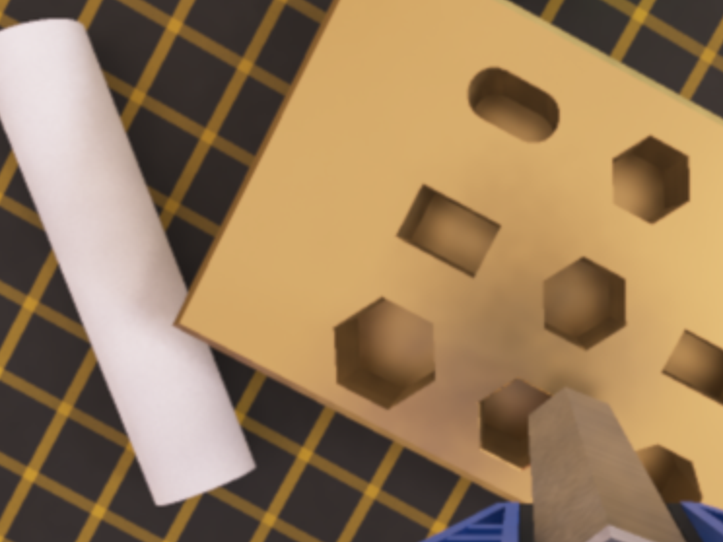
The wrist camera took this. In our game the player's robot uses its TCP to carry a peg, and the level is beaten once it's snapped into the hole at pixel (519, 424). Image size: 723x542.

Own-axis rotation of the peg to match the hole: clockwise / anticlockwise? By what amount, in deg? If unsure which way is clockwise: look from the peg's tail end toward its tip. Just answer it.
clockwise, 7°
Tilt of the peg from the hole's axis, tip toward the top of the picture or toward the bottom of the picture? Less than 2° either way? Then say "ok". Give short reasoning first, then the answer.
Tip at [571, 431]
50 mm back along its center line: [588, 493]
If it were straight, that would be at [592, 489]
The difference has a component of 4.5 px toward the bottom of the picture
At about 6.83 px/mm, that's 4.5 / 6.83 = 0.7 mm
Its tail end leans asin(0.7 / 50) = 1° that way, so its tip points toward the top of the picture
Final answer: ok
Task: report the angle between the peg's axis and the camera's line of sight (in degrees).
11°
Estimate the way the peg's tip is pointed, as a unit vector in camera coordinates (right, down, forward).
[0.00, -0.12, 0.99]
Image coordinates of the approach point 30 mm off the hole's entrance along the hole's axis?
[521, 451]
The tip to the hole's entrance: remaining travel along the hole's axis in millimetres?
Can't tell exactly when looking along the axis: probably 1 to 23 mm. A look from the side would help.
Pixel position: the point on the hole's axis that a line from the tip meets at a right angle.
[520, 433]
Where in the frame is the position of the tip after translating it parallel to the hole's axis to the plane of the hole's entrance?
[568, 422]
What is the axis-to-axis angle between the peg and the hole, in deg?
1°
